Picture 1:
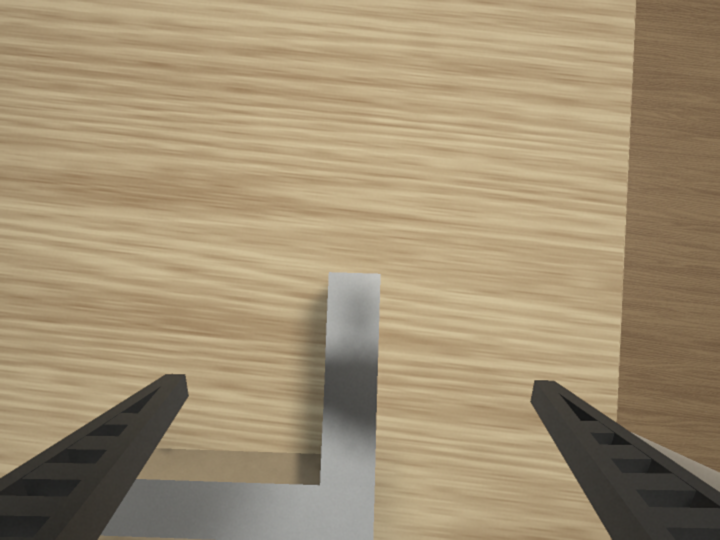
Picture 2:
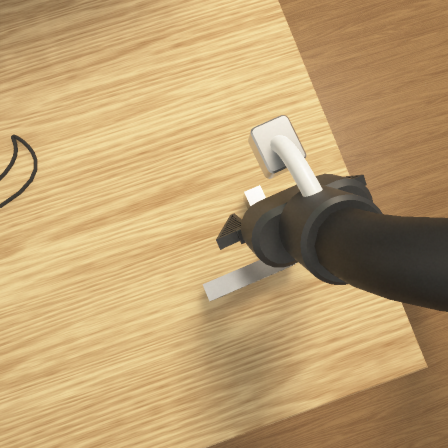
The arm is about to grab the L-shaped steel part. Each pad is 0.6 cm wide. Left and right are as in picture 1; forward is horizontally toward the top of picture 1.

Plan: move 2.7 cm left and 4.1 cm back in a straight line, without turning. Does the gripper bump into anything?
No.
